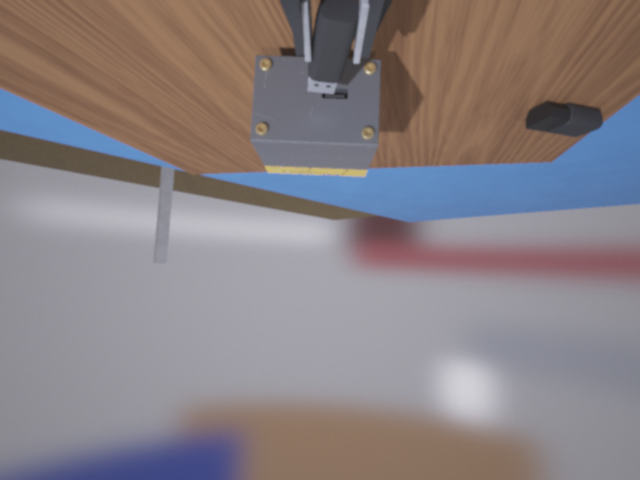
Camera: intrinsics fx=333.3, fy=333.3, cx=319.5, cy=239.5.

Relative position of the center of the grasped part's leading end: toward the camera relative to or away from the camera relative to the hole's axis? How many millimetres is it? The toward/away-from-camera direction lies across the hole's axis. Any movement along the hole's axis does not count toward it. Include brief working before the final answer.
Tip at (320, 88), hole at (334, 93)
Gap along the axis ≈ 11.7 mm
Pushed straight in, it lands at (321, 101)
Its miss has a component of 7.9 px toward the camera
Scale that way ≈ 1.97 px/mm
Offset = 7.9 / 1.97 = 4.0 mm
=> toward, 4.0 mm
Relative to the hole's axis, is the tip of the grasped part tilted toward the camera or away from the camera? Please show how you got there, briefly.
Tip at (320, 88)
30 mm back along its center line: (332, 41)
If it were straight, that would be at (320, 43)
The difference has a component of 3.3 px away from the camera
At about 2.61 px/mm, that's 3.3 / 2.61 = 1.3 mm
Its back end leans asin(1.3 / 30) = 2° that way, so its tip points toward the camera
=> toward
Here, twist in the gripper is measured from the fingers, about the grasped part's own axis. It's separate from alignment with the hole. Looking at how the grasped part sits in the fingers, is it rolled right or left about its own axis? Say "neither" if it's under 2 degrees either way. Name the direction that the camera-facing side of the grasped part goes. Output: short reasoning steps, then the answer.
Across its tip, its midline runs from (307, 86) to (334, 89)
Square in the fingers, that would run from (307, 86) to (334, 89)
So it's rolled about 0°
=> neither
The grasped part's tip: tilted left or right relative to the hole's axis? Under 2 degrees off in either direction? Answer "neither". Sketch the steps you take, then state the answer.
Tip at (320, 88)
30 mm back along its center line: (332, 41)
If it were straight, that would be at (320, 43)
The difference has a component of 11.5 px right
At about 2.76 px/mm, that's 11.5 / 2.76 = 4.2 mm
Its back end leans asin(4.2 / 30) = 8° that way, so its tip points left
=> left
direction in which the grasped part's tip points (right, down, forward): [-0.13, 0.12, 0.98]
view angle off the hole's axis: 29 degrees
